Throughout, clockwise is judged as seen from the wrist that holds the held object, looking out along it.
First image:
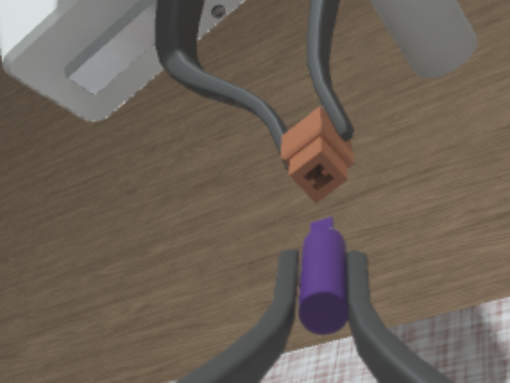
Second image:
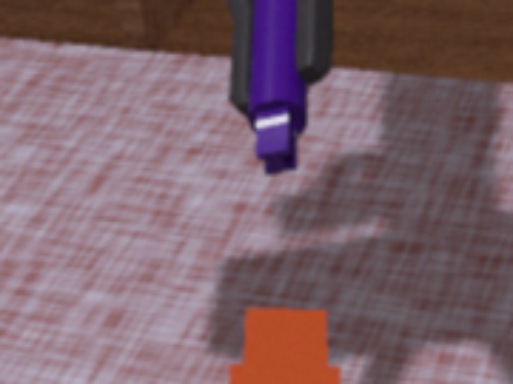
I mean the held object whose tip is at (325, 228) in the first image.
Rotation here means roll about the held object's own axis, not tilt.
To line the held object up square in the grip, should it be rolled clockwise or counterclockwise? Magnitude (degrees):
21° clockwise

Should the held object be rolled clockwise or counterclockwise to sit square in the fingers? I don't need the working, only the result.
Clockwise

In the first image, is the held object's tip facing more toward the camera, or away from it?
Away
